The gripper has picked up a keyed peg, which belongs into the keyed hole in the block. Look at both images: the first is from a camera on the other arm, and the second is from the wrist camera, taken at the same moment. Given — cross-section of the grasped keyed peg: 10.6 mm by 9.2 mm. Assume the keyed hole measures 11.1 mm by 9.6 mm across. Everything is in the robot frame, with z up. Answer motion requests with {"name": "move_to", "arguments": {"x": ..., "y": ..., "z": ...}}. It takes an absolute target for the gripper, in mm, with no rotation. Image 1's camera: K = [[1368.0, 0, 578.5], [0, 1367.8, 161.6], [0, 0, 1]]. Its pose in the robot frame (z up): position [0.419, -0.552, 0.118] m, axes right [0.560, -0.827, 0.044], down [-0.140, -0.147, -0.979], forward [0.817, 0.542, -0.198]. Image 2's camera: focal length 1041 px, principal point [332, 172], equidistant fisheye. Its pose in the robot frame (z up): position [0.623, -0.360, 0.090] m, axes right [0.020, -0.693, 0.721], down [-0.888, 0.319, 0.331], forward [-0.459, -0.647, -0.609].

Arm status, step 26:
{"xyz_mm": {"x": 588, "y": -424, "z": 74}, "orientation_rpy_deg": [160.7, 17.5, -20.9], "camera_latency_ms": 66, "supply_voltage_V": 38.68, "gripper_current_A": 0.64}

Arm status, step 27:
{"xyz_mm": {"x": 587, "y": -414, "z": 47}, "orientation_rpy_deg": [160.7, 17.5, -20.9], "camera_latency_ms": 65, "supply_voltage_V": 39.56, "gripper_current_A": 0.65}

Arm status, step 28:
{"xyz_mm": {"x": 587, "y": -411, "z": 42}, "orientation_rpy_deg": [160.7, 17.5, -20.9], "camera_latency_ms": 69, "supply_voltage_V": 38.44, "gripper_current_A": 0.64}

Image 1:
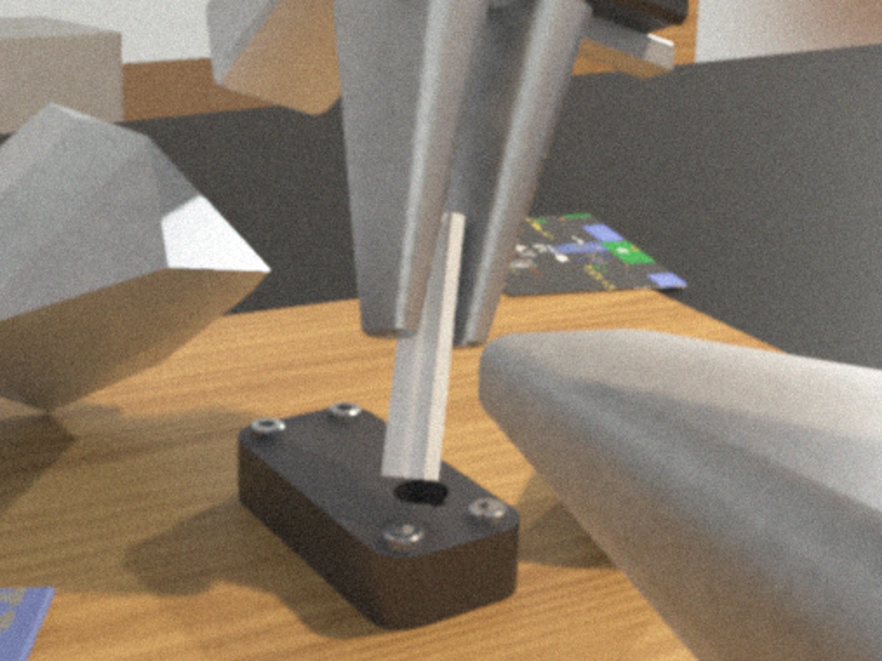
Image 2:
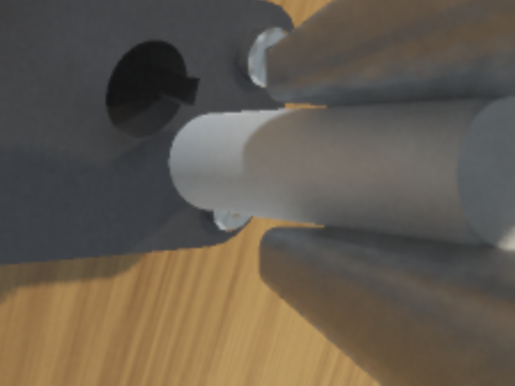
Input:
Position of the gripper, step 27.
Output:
{"x": 587, "y": -414, "z": 47}

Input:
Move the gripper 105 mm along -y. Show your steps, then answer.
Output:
Now at {"x": 587, "y": -411, "z": 42}
Move by {"x": 0, "y": -105, "z": 0}
x: 587 + 0 = 587
y: -411 - 105 = -516
z: 42 + 0 = 42
=> {"name": "move_to", "arguments": {"x": 587, "y": -516, "z": 42}}

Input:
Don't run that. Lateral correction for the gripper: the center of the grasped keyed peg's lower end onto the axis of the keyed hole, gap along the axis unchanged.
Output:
{"name": "move_to", "arguments": {"x": 594, "y": -408, "z": 42}}
